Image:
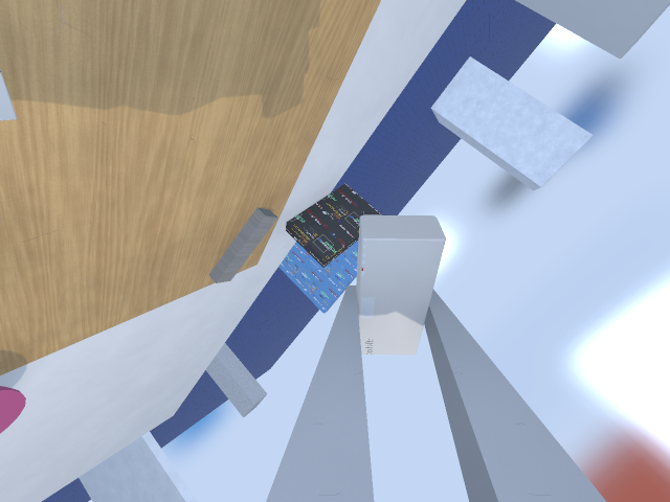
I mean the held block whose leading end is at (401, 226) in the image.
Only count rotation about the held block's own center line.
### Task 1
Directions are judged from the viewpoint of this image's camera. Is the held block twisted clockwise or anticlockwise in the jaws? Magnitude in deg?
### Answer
Clockwise, 1 degree
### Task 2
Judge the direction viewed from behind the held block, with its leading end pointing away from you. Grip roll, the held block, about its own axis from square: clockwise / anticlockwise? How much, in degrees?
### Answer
Anticlockwise, 1 degree
